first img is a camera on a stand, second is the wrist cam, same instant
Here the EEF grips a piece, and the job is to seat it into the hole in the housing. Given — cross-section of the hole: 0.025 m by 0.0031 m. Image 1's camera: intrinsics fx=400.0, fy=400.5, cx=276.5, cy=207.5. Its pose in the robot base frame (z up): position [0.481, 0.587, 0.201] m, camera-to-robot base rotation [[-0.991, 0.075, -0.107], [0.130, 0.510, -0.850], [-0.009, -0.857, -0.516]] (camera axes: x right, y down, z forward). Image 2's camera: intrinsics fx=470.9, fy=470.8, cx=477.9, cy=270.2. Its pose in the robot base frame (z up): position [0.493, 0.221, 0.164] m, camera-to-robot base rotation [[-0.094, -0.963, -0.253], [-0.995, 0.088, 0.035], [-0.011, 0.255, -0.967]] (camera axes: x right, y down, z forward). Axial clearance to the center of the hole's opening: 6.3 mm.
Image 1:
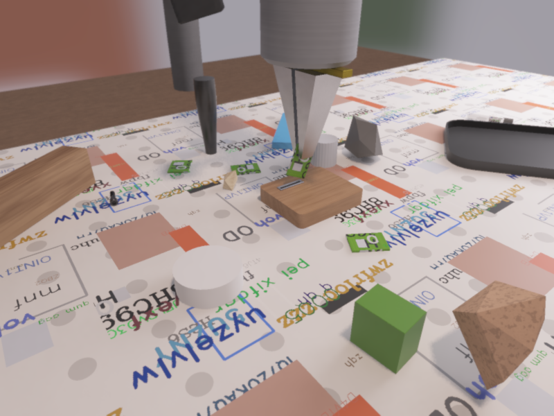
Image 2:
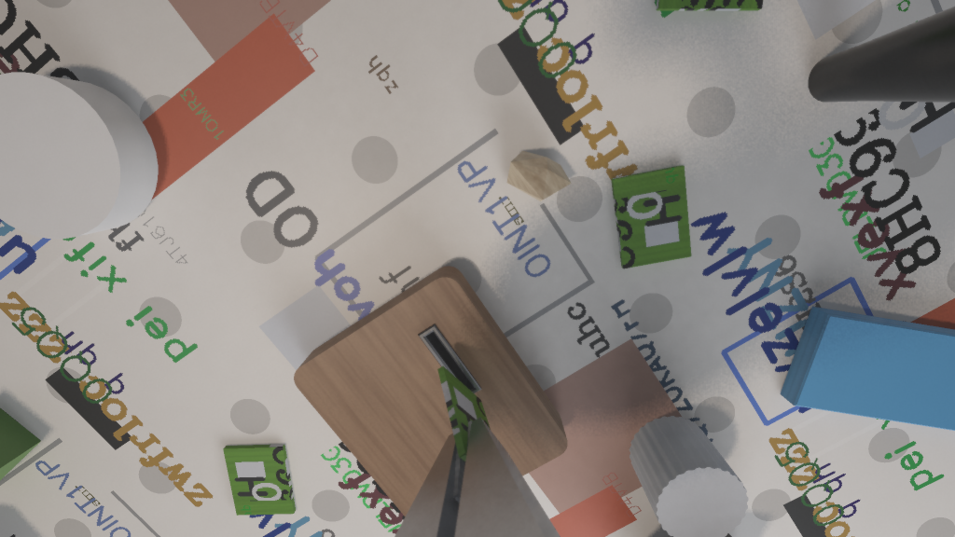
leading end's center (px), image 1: [295, 176]
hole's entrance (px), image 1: [290, 184]
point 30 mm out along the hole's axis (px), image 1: [290, 156]
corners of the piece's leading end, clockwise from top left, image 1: [285, 174], [302, 178], [304, 178], [287, 175]
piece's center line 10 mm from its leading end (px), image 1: [298, 167]
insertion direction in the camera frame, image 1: [0.01, 0.86, 0.52]
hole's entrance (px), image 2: [450, 363]
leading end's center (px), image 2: [460, 384]
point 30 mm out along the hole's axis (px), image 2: [442, 410]
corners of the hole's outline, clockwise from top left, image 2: [425, 337], [432, 332], [474, 388], [466, 392]
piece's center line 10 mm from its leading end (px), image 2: [467, 408]
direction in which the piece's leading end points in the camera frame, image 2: [-0.25, -0.57, 0.78]
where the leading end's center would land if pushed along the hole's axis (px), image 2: [461, 375]
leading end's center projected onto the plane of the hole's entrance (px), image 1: [295, 182]
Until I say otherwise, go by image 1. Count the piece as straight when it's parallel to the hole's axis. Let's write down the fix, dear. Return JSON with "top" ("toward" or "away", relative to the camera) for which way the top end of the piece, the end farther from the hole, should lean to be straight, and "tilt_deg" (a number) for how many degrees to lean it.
{"top": "toward", "tilt_deg": 17}
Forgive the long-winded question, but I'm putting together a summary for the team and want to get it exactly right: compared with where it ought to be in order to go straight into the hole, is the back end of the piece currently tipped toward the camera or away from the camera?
Away
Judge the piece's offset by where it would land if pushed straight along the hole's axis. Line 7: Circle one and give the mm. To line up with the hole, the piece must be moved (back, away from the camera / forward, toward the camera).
Forward, toward the camera, 4 mm
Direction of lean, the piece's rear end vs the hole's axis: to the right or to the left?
right
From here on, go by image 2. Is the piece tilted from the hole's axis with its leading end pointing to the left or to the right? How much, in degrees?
left, 17°
